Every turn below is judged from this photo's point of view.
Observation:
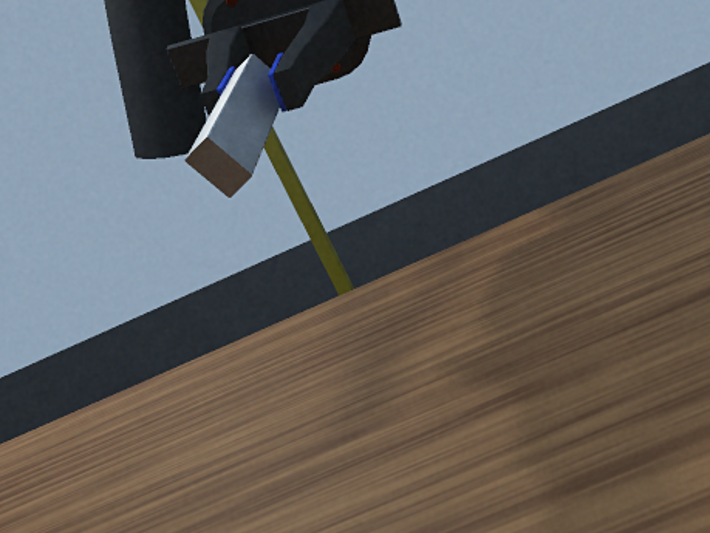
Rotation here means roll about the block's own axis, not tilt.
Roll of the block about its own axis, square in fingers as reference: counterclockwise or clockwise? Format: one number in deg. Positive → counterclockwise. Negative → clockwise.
29
